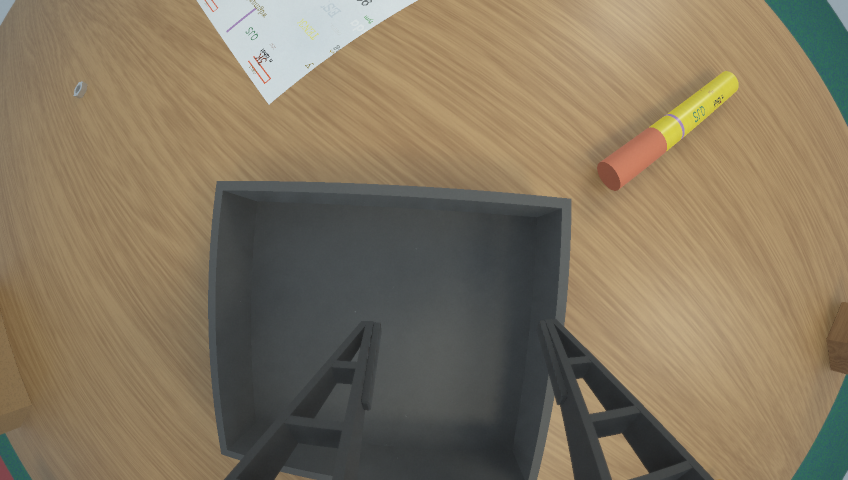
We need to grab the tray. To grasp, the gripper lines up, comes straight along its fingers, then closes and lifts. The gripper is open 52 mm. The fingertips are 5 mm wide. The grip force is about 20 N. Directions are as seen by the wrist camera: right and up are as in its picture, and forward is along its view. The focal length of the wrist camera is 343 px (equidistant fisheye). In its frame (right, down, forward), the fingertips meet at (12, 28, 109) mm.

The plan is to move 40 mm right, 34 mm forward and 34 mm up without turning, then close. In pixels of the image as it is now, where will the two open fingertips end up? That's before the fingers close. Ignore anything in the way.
(484, 226) and (595, 227)

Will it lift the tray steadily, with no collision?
Yes

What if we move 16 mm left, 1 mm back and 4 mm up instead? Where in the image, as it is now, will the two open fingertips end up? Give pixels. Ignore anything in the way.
(331, 315) and (491, 316)

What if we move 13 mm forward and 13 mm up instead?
(385, 283) and (527, 283)

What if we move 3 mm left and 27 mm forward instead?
(381, 309) and (508, 309)

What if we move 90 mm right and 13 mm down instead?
(626, 349) and (715, 334)

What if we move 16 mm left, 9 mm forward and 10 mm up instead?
(339, 292) and (487, 293)
